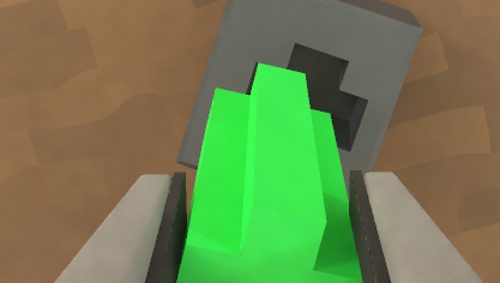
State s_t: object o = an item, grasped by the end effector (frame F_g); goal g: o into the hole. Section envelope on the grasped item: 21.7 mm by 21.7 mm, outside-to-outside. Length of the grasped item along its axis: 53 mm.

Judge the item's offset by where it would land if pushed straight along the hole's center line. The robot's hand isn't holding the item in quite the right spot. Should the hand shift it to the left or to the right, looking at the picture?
It should shift it to the right.

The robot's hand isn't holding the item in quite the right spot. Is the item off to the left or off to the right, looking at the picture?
It's off to the left.

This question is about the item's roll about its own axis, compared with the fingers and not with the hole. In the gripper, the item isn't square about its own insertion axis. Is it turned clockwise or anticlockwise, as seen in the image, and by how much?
clockwise, 13.8°

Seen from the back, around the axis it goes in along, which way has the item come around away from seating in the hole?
Counterclockwise

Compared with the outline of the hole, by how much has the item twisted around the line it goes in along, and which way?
Anticlockwise, 4.0°.

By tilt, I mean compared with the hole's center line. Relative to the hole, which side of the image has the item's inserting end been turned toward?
Left

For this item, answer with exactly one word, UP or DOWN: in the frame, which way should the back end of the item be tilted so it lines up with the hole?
UP

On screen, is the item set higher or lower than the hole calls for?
higher

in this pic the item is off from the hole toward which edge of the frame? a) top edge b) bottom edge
a

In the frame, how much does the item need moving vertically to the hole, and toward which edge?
1.8 mm, toward the bottom edge
